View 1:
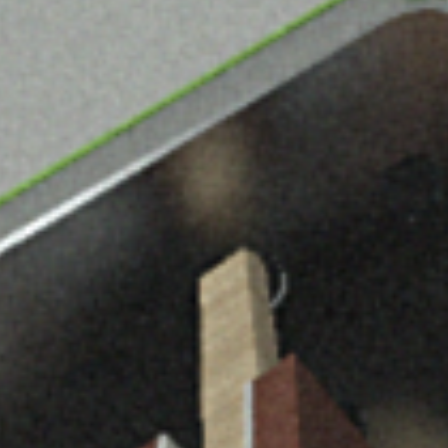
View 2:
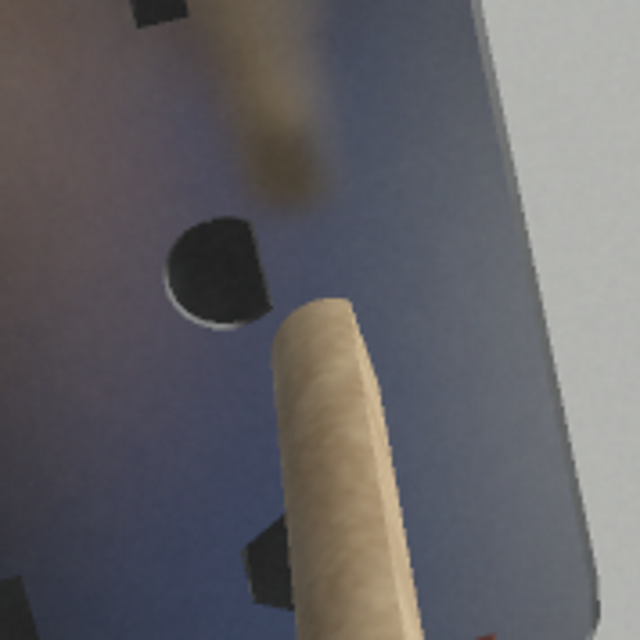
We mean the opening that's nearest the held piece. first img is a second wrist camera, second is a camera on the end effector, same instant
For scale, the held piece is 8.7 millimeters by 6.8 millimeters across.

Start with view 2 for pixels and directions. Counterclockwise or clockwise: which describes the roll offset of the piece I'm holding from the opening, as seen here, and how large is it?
Counterclockwise, 6°.

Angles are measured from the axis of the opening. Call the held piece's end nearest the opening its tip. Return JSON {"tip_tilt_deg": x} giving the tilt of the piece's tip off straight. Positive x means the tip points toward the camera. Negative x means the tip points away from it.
{"tip_tilt_deg": -2}

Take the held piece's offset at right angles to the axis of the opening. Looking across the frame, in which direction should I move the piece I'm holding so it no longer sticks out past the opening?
To the left.

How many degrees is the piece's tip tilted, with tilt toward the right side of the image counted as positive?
2°

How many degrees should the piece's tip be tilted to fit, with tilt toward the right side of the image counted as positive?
-2°
